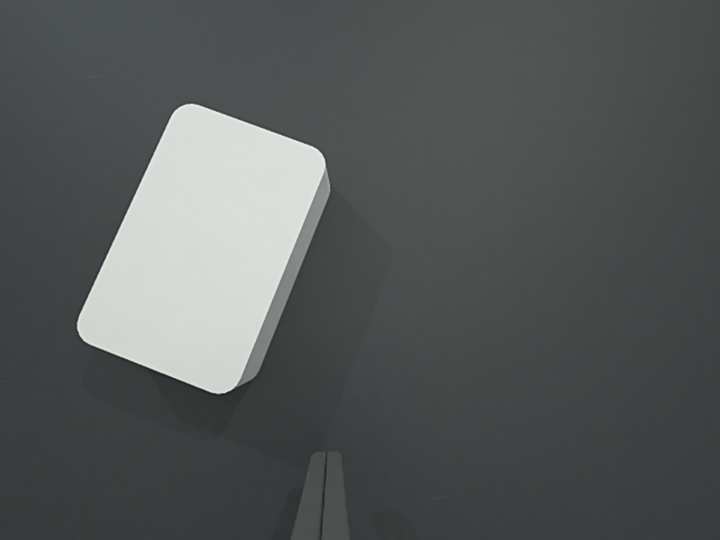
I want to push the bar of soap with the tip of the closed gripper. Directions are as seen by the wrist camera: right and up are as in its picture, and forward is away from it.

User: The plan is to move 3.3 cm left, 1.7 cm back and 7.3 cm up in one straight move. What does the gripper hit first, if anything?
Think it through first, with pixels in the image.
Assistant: Path of the gripper's tip: (327, 456) to (196, 205)
Height above the table: 1.9 cm to 4.6 cm
Nothing is in the way.
Answer: Nothing
